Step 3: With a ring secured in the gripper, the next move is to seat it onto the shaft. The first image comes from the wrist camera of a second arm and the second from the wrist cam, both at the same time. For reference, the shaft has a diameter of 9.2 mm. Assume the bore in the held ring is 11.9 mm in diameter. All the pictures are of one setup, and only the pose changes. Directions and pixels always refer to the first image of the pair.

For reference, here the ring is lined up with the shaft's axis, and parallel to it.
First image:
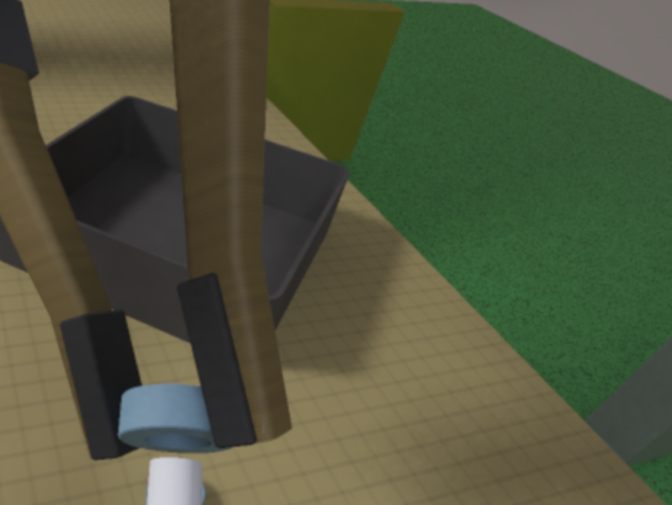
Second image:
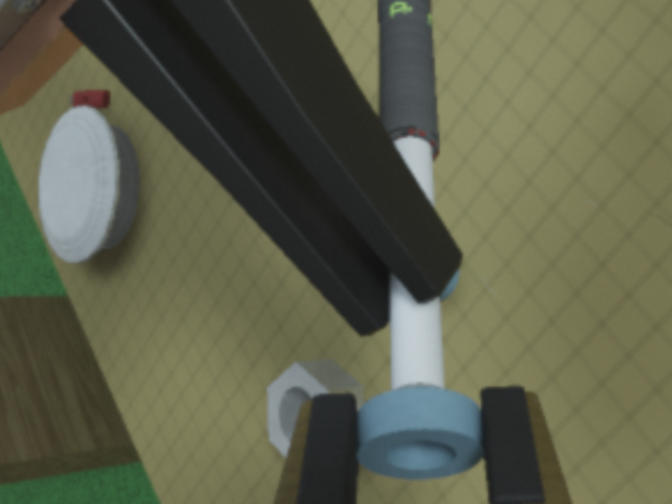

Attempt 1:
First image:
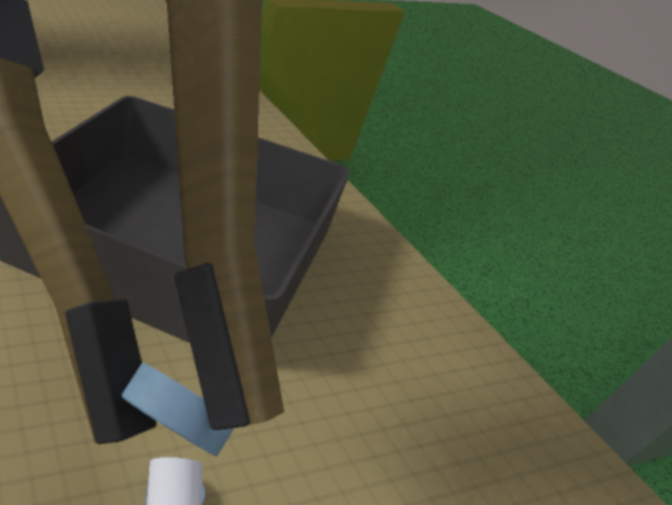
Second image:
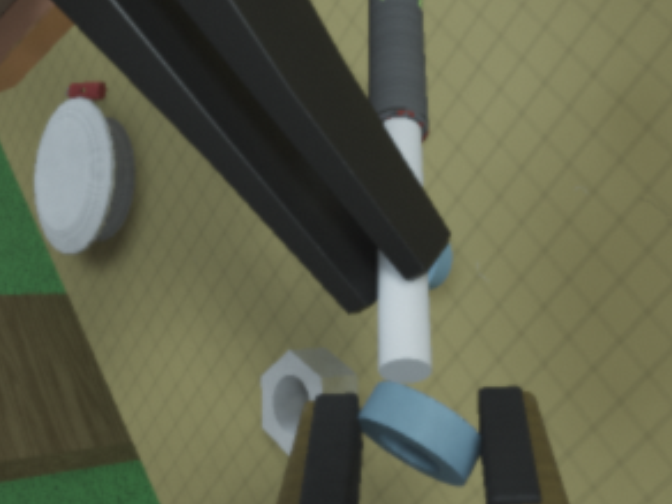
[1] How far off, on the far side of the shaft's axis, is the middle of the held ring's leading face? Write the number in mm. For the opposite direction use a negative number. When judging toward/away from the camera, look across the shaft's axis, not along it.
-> 4

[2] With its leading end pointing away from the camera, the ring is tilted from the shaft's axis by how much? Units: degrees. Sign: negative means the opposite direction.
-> 16
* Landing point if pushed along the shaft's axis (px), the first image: (166, 466)

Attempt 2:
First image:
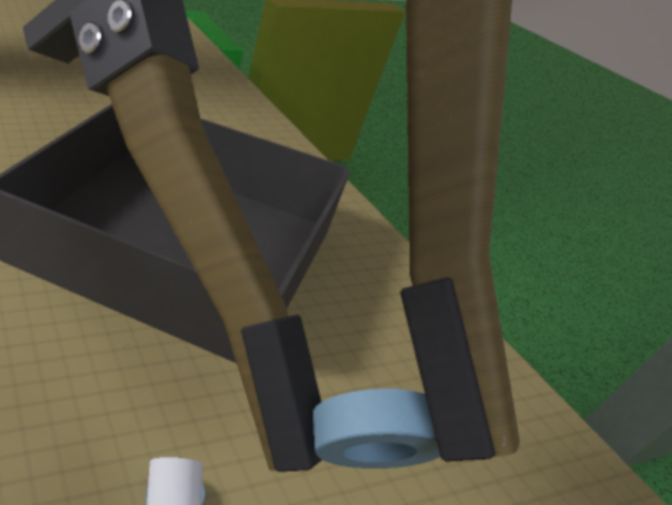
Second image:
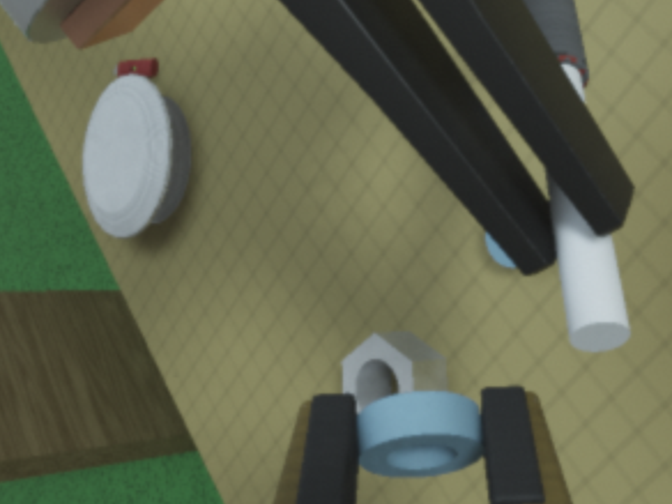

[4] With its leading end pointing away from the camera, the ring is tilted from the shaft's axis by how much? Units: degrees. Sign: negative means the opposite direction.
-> -5
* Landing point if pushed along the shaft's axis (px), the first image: (381, 471)

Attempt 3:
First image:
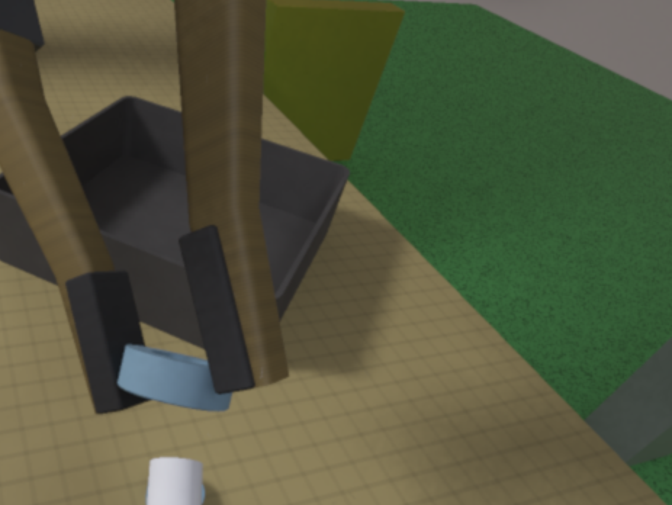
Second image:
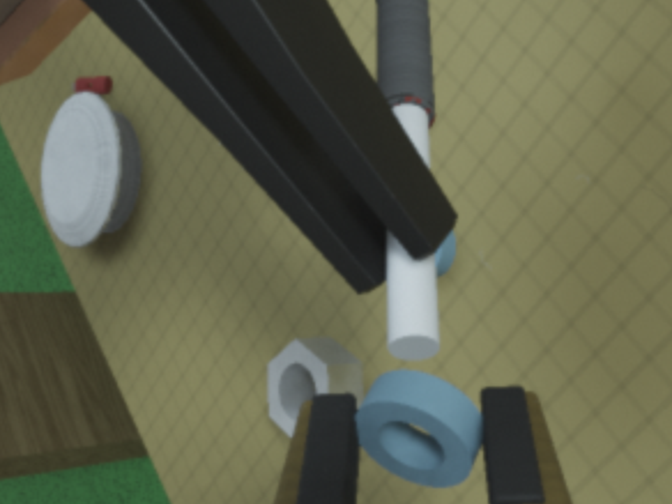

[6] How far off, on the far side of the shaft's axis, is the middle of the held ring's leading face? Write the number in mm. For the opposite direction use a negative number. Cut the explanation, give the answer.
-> 1

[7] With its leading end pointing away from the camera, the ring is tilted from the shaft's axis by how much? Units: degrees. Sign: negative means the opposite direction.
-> 25
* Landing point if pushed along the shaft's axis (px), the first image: (169, 463)

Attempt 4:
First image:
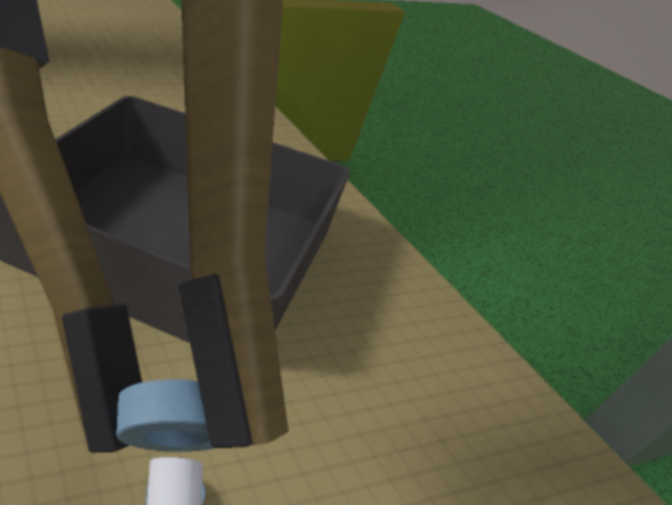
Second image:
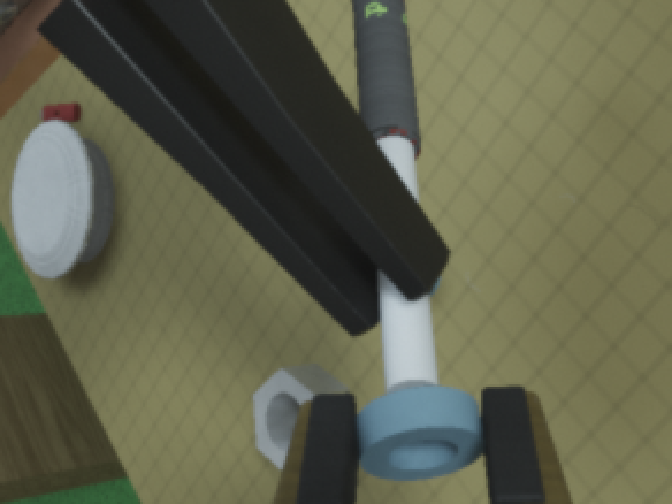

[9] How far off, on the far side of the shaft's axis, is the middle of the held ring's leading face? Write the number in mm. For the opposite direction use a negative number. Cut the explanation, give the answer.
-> 0

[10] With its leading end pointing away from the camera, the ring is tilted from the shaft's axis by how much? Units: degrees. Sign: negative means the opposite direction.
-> -2
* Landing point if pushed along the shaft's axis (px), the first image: (174, 463)
